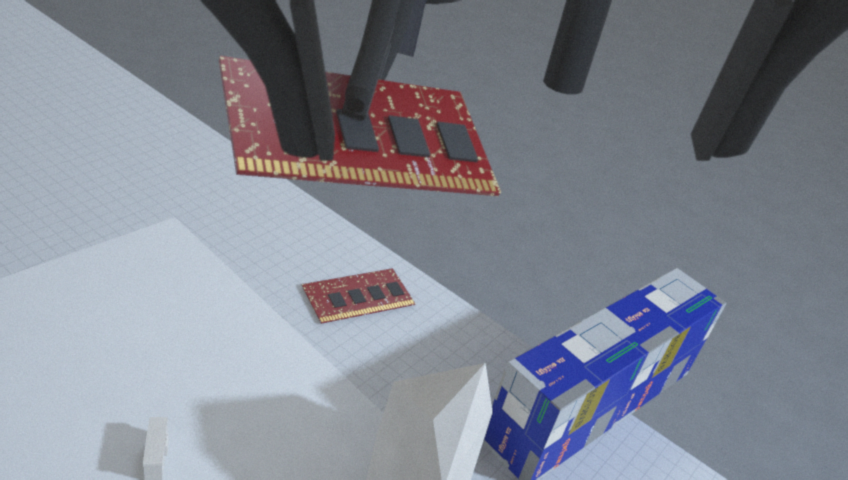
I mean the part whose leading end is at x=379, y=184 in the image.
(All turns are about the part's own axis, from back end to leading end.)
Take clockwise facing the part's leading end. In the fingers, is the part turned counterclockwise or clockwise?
clockwise
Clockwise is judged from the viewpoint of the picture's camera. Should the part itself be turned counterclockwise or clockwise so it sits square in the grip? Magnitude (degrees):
counterclockwise, 14°
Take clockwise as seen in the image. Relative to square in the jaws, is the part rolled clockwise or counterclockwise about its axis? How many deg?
clockwise, 14°
